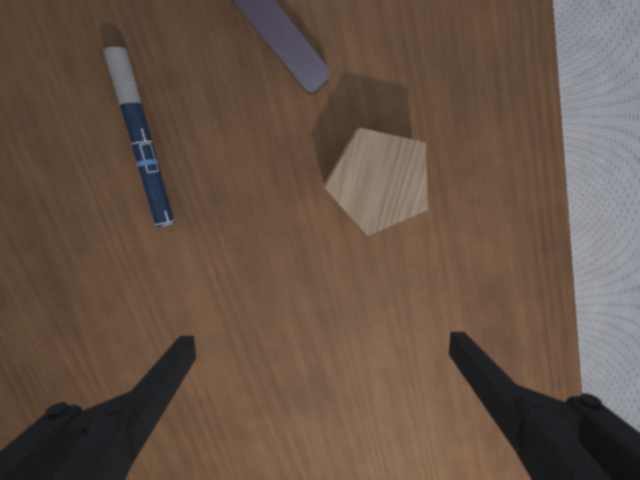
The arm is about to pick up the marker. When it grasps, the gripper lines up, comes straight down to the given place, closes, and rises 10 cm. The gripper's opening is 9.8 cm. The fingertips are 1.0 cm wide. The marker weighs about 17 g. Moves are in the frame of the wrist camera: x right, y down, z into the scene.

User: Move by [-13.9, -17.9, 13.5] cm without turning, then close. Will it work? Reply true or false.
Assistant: true
